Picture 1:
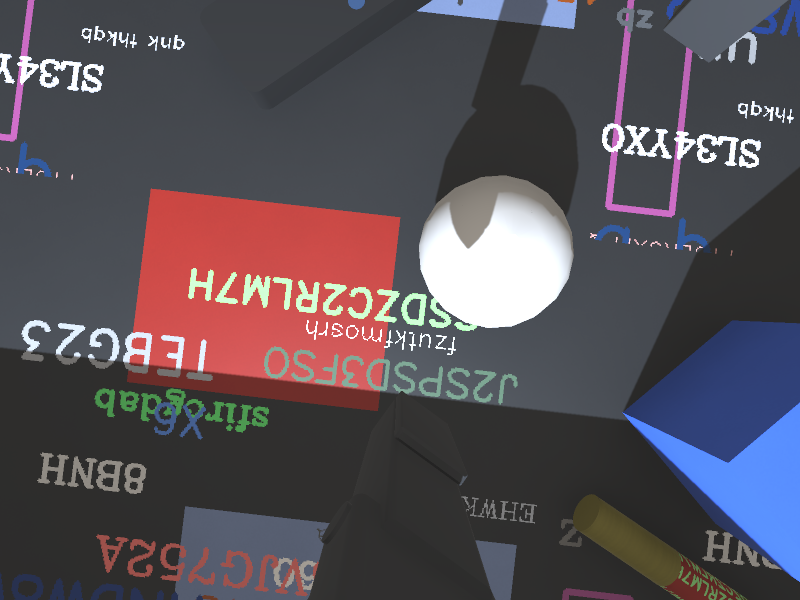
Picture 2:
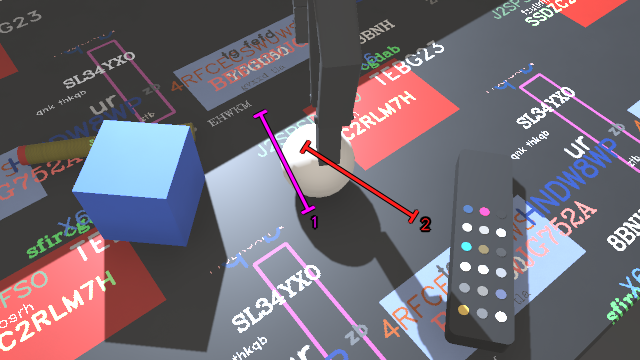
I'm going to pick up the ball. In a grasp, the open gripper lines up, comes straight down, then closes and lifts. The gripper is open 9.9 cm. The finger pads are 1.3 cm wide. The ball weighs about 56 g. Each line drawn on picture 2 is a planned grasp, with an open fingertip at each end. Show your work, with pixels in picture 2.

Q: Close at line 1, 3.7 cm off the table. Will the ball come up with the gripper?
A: Open fingertips: [260, 113] and [308, 209]
Way in: clear.
The fingers overlap it by 1.1 cm from their tips.
They meet a corner or a slope.
That's too steep for friction to hold.
Answer: No
